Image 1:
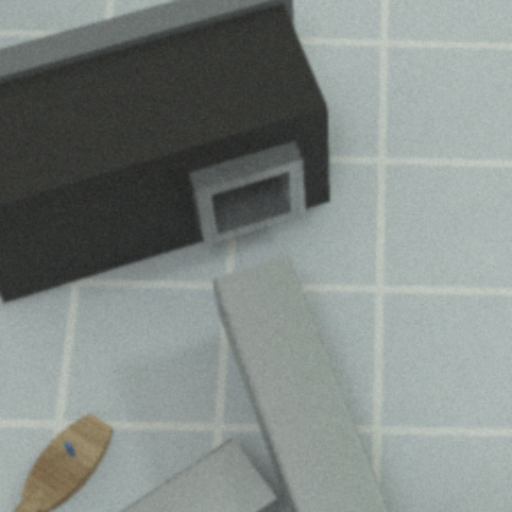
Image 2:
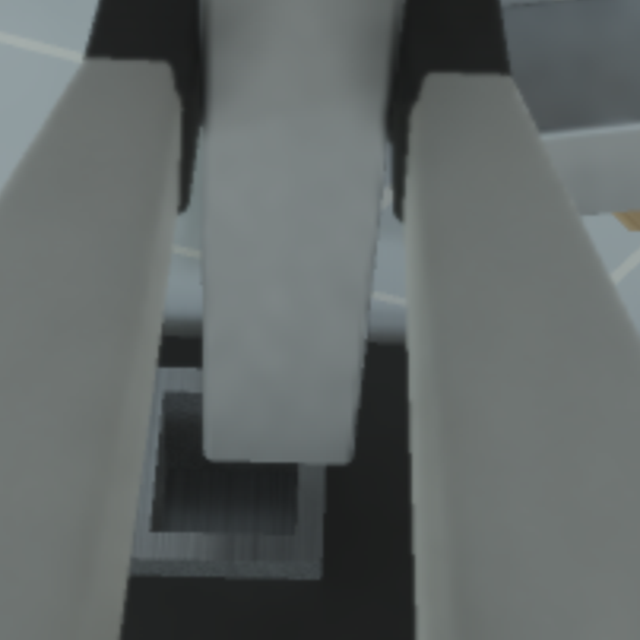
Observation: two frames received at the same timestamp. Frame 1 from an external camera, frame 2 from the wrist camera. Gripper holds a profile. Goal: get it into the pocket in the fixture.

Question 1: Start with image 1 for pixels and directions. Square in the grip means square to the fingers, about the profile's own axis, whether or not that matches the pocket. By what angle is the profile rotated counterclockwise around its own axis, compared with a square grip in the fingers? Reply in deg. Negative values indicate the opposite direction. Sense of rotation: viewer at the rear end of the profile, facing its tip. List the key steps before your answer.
Across its tip, its midline runs from [215, 297] to [291, 273]
Square in the fingers, that would run from [215, 297] to [291, 273]
So it's rolled about 0°
So: 0
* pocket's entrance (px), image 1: [252, 203]
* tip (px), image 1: [253, 285]
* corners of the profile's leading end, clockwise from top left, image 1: [212, 278], [289, 254], [292, 290], [218, 314]
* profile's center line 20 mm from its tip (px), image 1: [287, 376]
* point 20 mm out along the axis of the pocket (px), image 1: [286, 290]
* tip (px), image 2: [281, 390]
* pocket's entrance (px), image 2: [228, 461]
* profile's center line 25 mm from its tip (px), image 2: [288, 268]
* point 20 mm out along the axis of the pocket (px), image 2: [229, 376]
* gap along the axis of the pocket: 16.7 mm
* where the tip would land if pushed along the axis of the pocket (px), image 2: [278, 461]
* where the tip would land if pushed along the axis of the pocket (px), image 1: [226, 212]
